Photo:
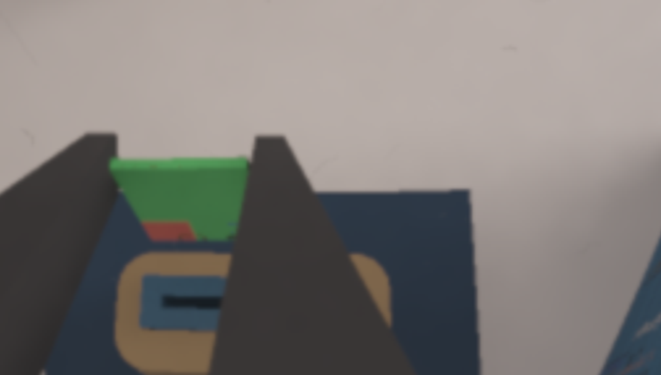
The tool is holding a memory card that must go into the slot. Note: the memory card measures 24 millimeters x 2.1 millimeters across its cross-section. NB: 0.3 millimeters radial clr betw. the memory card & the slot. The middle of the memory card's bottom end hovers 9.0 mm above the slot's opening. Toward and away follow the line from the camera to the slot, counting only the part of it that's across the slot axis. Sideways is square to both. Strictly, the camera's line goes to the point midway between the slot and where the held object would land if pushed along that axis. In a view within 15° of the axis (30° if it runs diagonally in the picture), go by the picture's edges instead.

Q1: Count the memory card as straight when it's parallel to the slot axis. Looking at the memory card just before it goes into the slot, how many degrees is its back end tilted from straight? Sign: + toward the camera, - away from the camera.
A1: -7.1°

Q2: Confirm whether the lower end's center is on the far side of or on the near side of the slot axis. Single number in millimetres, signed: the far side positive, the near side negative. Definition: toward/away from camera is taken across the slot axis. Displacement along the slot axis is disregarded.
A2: 11

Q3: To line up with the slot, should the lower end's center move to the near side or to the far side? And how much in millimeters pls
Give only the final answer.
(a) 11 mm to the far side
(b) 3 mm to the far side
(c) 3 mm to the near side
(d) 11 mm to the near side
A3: d
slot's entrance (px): x=221, y=302
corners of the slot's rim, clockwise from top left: x=161, y=295, x=281, y=297, x=281, y=309, x=161, y=307
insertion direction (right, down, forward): [0.03, 0.54, 0.84]
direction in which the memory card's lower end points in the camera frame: [0.09, 0.62, 0.78]
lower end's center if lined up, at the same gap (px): x=215, y=293
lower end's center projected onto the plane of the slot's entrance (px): x=216, y=247
